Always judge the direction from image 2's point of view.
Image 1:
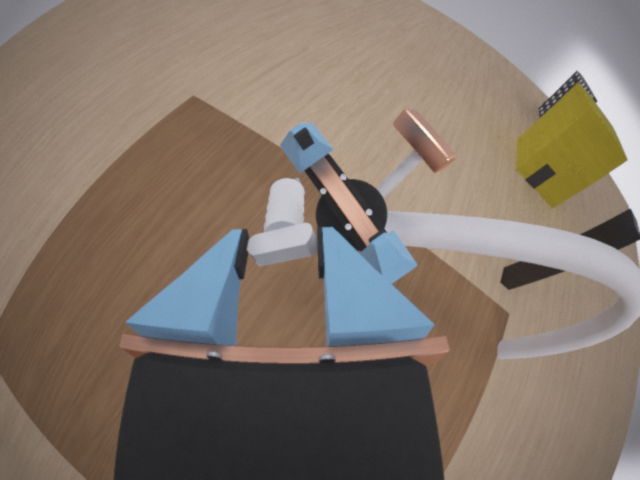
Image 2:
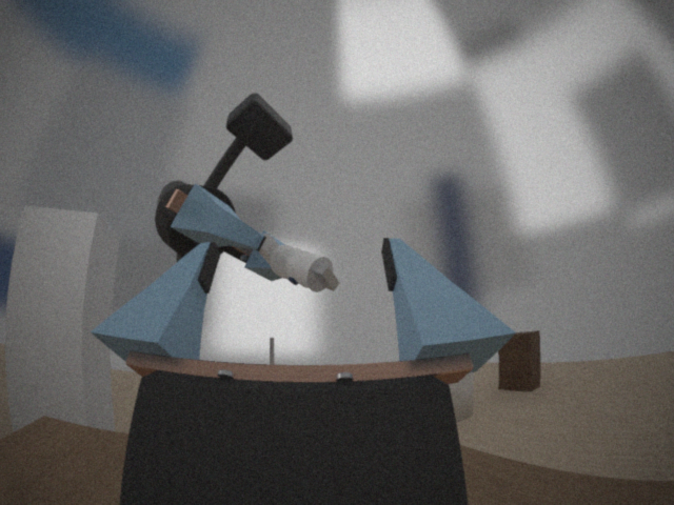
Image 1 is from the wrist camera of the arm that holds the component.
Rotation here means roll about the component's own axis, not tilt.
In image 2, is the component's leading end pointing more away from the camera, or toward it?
Toward
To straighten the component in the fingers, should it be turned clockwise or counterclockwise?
Counterclockwise
